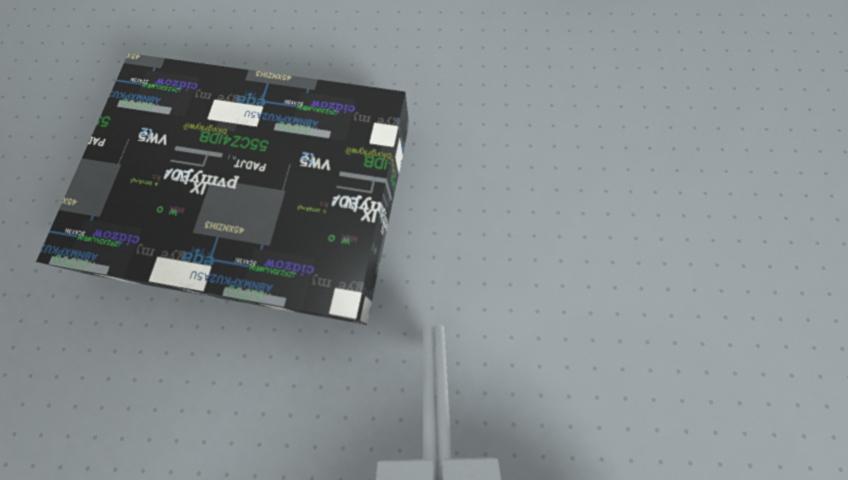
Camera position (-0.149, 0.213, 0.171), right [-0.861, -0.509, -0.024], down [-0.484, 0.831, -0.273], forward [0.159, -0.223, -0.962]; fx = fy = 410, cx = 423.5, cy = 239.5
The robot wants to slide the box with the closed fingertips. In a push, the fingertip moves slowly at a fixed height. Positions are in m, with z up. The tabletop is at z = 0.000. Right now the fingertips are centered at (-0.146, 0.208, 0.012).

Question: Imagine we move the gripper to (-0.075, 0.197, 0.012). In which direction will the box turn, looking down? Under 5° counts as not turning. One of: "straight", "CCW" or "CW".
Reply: straight

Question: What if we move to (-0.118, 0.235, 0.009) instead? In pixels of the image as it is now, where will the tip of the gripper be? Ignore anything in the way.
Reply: (336, 365)
